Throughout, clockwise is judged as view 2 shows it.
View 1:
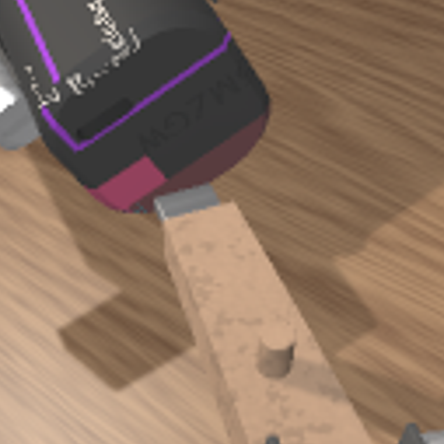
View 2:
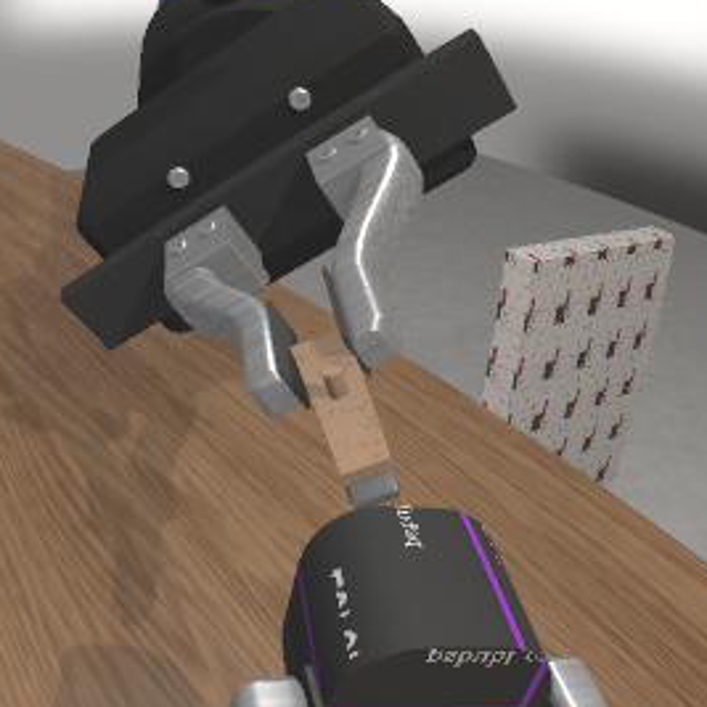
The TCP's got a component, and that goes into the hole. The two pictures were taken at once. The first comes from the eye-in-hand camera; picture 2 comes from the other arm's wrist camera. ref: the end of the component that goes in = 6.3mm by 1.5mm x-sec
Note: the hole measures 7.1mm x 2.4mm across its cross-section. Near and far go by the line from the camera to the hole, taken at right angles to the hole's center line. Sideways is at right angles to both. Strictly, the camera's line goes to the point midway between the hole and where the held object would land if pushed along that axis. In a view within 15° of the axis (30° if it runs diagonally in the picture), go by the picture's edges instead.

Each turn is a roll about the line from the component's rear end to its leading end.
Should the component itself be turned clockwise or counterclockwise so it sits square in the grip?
counterclockwise
